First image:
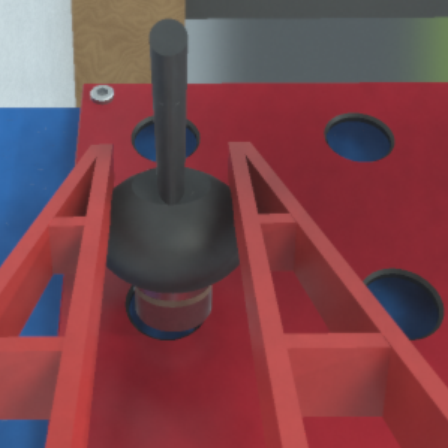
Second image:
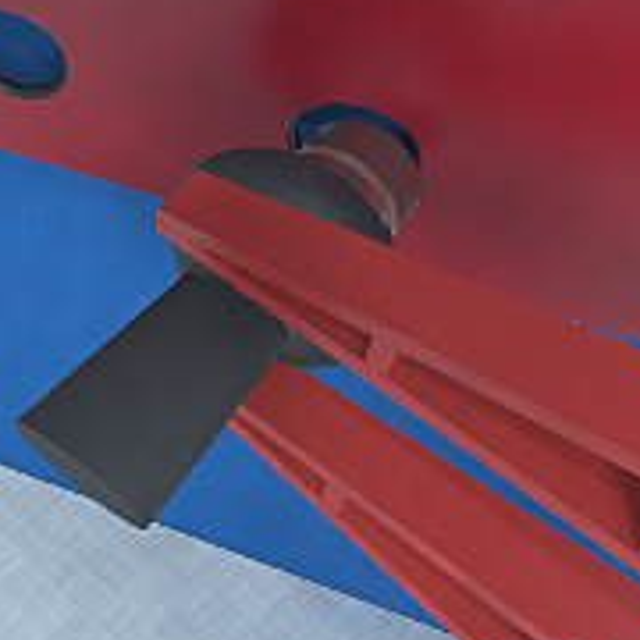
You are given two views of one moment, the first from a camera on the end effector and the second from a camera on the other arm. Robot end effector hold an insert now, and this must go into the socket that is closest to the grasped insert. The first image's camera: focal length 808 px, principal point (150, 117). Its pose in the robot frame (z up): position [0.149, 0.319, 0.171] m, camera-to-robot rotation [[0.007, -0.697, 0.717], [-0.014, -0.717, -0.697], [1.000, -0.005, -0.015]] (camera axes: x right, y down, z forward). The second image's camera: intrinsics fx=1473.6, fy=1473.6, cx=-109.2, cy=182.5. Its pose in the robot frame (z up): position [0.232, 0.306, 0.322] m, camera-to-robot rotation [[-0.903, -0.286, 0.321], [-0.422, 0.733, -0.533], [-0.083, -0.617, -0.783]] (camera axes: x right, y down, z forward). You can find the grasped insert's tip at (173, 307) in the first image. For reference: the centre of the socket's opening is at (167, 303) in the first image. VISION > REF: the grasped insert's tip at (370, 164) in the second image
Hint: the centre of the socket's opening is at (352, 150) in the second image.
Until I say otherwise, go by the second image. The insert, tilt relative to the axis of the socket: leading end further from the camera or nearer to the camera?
Nearer
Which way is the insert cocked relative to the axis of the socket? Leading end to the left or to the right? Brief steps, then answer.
Leading end at (370, 164)
50 mm back along its center line: (117, 432)
If it were straight, that would be at (255, 502)
The difference has a component of 153.9 px to the left
At about 9.36 px/mm, that's 153.9 / 9.36 = 16.4 mm
Its back end leans asin(16.4 / 50) = 19° that way, so its leading end points to the right
Answer: Right
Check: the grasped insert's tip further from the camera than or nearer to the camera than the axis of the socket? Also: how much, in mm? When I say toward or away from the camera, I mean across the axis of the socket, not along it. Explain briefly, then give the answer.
The second image: leading end at (370, 164), socket at (352, 150)
The first image: leading end at (173, 307), socket at (167, 303)
Let g be the gap along the axis, d the offset away from the second image's camera, and s the offset to the right in the second image
s ≈ 2.6 mm
In the second image it looks 1.0 mm out along the axis: 0.76 g + 0.65 d - 0.01 s = 1.0
In the first image it looks 1.3 mm across the axis (right is positive): -1.0 d - 0.04 s = 1.3
Solving: g = 2.6 mm, d = -1.4 mm
Answer: 1.4 mm nearer
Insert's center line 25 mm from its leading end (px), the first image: (171, 199)
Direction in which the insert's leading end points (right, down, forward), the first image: [0.03, 0.91, 0.42]
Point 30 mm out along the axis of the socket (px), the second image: (287, 335)
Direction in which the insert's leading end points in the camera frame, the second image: [0.69, -0.61, 0.38]
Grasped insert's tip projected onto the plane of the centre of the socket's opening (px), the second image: (375, 150)
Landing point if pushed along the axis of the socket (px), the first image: (173, 314)
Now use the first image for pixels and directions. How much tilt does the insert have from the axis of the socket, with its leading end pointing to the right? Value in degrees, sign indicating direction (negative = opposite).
1
